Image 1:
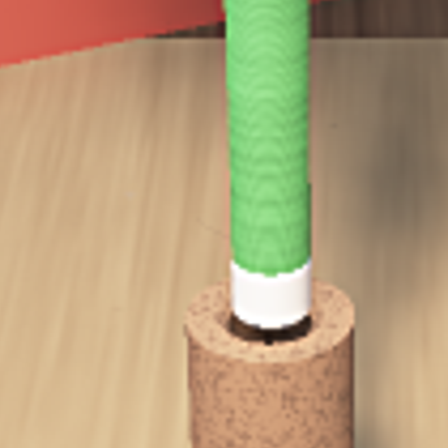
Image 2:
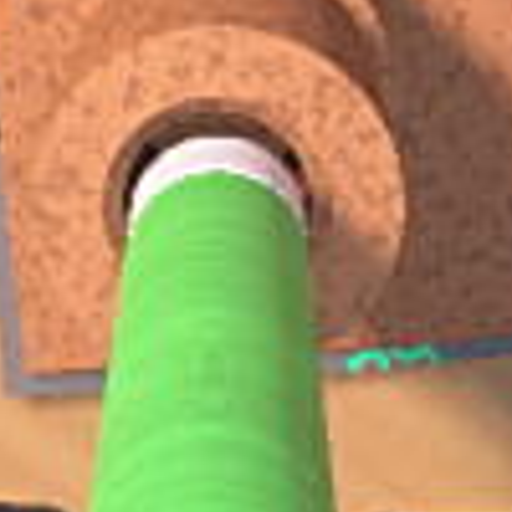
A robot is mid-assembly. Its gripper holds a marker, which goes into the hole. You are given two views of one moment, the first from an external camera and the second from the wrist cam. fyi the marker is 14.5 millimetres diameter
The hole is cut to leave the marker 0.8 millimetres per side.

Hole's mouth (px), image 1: (269, 315)
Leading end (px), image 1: (271, 309)
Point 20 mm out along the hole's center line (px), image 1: (268, 223)
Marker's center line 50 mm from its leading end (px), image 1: (268, 65)
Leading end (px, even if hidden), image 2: (217, 217)
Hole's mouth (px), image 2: (217, 207)
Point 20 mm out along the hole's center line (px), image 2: (214, 277)
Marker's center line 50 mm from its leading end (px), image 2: (214, 427)
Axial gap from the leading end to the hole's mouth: 1.1 mm
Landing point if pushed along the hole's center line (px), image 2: (218, 213)
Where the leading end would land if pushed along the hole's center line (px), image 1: (272, 314)

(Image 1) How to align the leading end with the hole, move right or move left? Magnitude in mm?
Left, 0.4 mm

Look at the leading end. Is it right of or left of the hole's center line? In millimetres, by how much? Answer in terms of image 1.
Right, 0.4 mm

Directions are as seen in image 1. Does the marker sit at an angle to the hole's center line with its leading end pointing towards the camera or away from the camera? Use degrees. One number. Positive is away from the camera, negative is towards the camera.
0
